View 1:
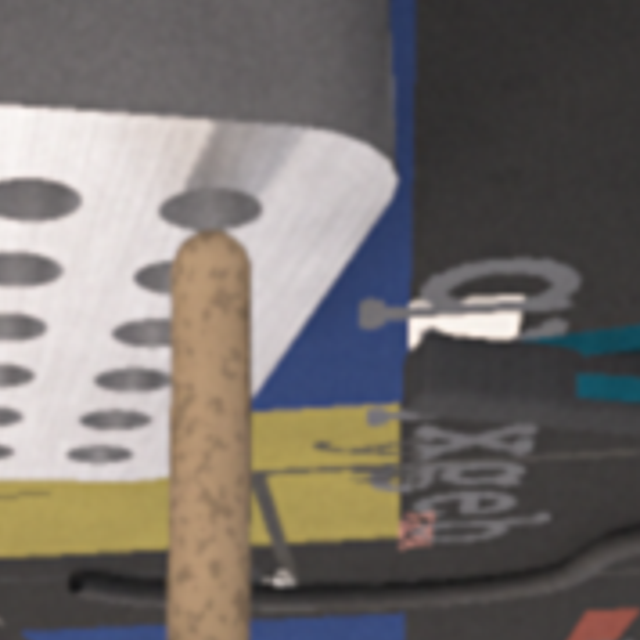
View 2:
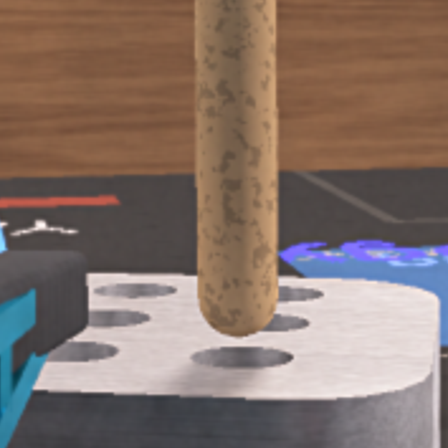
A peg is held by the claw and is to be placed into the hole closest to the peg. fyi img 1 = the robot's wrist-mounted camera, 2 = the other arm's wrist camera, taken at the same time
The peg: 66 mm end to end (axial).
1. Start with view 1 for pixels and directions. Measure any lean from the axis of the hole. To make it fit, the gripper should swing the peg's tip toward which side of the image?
Left
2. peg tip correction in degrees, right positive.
-2
